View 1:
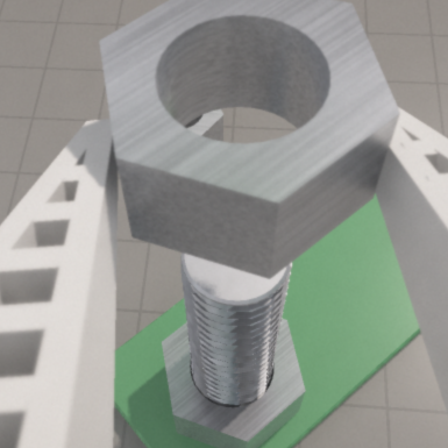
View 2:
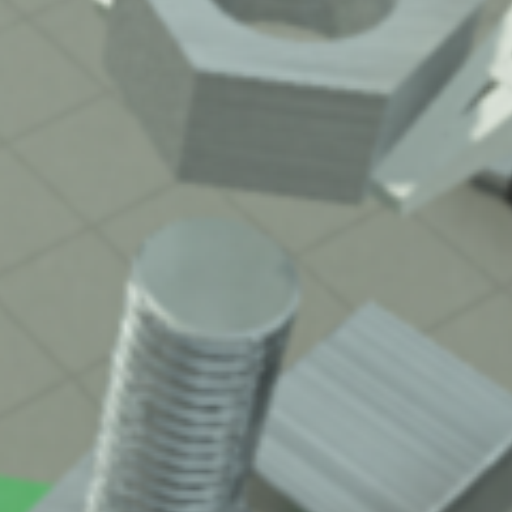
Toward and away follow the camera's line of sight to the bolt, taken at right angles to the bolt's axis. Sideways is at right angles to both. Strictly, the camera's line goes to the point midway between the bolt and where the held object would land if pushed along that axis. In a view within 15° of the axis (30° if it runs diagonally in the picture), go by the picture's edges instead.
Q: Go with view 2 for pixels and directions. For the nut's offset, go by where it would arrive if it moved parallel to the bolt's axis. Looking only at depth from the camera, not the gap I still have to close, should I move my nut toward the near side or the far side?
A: Toward the near side.
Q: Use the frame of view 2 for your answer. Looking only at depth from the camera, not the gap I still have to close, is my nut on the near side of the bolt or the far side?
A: It's on the far side.
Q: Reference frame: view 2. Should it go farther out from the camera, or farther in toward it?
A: Farther in toward the camera, 1.6 mm.
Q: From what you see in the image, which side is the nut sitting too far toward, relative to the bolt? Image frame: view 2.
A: The right
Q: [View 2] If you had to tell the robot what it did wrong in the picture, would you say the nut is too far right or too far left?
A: I'd say it's too far right.
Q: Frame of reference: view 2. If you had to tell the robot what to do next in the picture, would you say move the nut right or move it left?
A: I'd say move it left.
